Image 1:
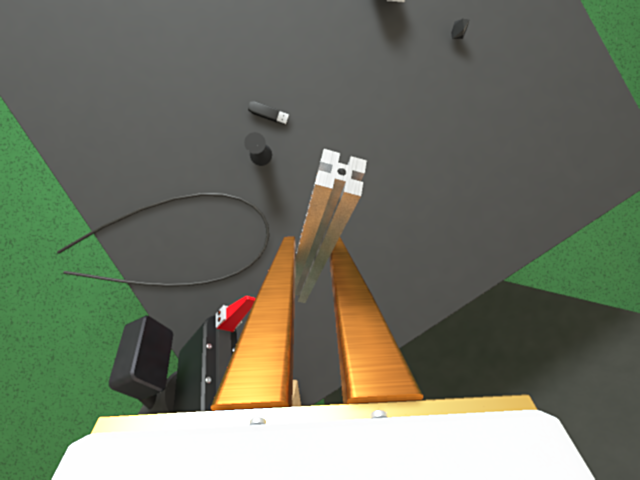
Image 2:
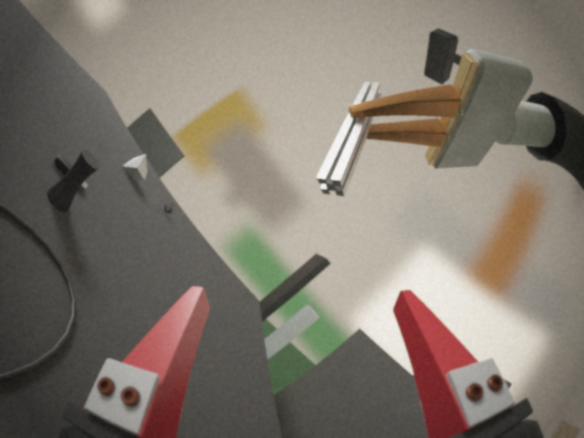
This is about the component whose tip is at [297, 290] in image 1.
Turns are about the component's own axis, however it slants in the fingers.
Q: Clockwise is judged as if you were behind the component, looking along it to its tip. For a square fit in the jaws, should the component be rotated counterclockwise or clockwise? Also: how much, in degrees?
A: Counterclockwise, 13.6°
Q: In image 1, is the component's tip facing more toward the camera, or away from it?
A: Away
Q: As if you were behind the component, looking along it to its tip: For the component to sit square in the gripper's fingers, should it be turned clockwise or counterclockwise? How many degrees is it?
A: Counterclockwise, 13.6°
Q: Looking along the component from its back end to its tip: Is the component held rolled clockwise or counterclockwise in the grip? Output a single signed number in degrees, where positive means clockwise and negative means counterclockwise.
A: +13.6
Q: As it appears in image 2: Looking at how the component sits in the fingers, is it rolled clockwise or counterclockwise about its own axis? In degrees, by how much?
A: Counterclockwise, 13.6°
